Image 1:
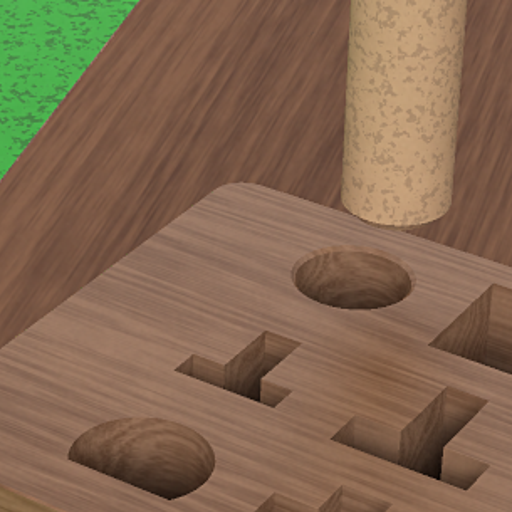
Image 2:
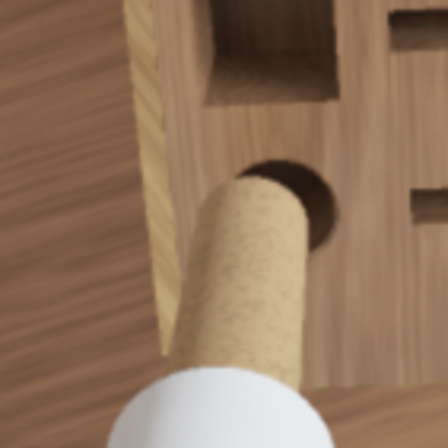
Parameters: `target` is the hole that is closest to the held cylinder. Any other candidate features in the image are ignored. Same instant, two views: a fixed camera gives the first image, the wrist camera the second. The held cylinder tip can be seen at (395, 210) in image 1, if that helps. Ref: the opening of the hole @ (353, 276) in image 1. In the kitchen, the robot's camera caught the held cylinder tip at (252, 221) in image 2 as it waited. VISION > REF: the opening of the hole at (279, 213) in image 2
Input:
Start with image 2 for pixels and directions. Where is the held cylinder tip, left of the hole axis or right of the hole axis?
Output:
Left
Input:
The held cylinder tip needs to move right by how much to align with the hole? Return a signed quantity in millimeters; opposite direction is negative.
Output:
4.0
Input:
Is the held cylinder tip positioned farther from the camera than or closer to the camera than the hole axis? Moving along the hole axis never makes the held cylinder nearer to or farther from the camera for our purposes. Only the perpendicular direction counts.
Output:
Closer
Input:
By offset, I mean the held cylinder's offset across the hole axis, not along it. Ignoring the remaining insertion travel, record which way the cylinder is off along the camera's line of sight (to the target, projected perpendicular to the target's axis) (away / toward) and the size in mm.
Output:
Toward, 4.0 mm
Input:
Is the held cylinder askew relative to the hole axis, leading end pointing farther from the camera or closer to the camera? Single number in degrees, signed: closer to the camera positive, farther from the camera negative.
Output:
1
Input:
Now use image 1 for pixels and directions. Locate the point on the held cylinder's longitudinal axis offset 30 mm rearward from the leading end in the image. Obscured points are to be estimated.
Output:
(407, 29)
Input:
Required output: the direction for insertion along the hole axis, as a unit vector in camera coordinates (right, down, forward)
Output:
[-0.02, 0.83, 0.56]
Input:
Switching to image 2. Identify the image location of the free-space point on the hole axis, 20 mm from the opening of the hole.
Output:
(273, 274)
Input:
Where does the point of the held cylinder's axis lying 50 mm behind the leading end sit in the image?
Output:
(226, 422)
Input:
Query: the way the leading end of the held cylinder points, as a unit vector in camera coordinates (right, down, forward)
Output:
[0.03, -0.35, 0.94]
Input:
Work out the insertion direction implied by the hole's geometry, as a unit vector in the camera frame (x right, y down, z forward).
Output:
[0.03, -0.33, 0.94]
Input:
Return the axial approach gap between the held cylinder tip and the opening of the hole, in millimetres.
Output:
11.9 mm
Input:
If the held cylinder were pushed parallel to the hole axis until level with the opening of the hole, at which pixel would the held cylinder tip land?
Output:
(256, 187)
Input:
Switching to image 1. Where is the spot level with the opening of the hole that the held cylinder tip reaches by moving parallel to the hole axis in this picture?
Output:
(389, 276)
